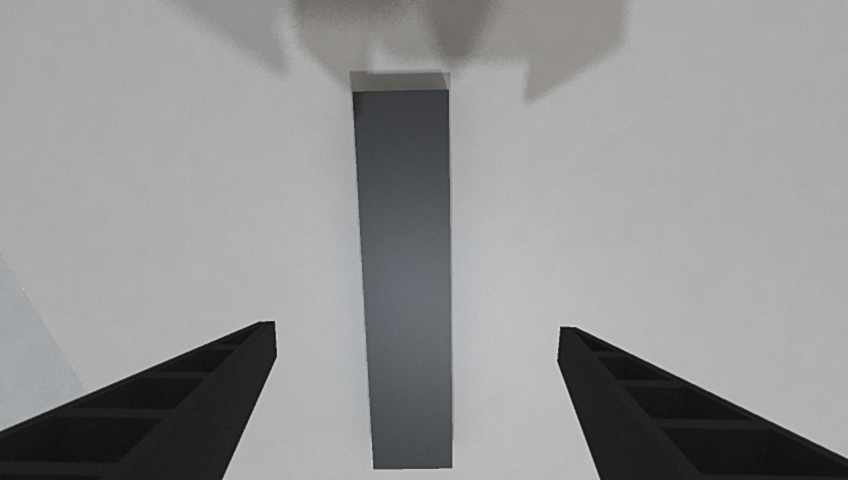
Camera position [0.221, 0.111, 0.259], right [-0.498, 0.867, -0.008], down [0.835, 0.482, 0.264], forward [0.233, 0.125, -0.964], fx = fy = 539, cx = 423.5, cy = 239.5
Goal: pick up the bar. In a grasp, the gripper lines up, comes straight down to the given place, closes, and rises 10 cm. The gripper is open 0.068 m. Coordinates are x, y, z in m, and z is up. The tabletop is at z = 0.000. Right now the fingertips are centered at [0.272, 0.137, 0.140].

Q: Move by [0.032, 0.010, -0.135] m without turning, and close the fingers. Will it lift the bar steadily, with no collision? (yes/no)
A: yes

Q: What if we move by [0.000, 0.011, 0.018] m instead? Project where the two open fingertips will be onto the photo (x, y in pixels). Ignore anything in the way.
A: [299, 399] and [620, 405]

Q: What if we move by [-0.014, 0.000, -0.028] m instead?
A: [324, 256] and [562, 261]
